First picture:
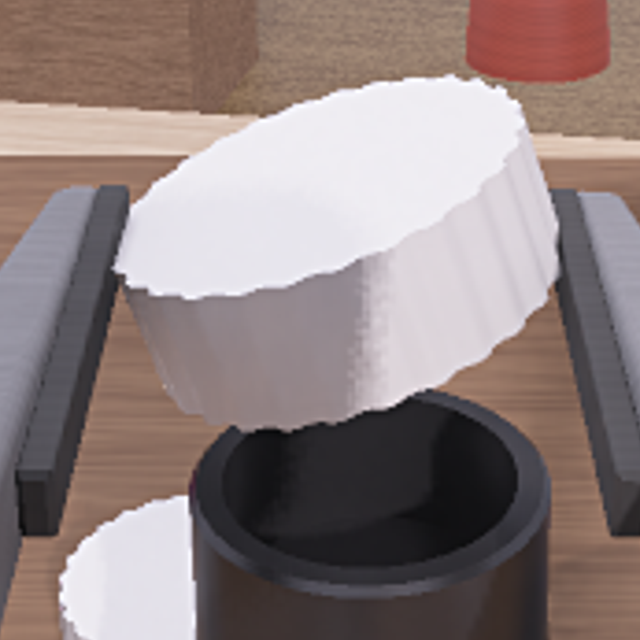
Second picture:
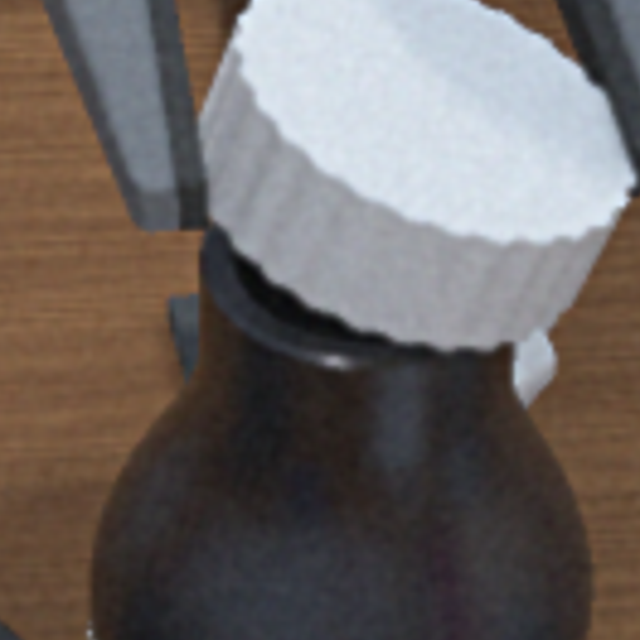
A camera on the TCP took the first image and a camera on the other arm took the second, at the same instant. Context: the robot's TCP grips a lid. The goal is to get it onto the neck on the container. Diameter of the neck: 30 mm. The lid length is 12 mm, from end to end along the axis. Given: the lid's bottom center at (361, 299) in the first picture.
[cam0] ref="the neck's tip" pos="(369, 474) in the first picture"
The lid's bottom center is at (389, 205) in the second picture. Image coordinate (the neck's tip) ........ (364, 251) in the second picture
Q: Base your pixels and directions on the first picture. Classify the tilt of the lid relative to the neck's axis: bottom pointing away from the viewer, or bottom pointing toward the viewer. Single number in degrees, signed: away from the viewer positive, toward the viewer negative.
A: 1

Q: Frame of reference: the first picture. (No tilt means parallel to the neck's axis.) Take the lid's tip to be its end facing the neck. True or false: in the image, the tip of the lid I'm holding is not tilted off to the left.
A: True

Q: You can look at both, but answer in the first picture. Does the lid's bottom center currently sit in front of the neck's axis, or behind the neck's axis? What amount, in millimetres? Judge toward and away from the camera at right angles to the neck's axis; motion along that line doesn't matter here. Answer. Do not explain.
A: 7.7 mm behind

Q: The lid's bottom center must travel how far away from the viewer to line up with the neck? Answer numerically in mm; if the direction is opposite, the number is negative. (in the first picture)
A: -7.7
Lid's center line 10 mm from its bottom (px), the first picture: (322, 197)
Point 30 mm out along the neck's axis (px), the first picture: (365, 138)
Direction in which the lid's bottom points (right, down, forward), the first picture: [0.31, 0.89, 0.33]
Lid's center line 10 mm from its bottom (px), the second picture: (431, 117)
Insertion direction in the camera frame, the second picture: [-0.09, 0.72, 0.69]
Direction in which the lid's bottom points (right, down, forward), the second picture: [-0.38, 0.71, 0.59]
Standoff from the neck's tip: 12.1 mm
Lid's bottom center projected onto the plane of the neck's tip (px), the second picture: (382, 307)
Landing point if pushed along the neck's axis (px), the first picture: (363, 423)
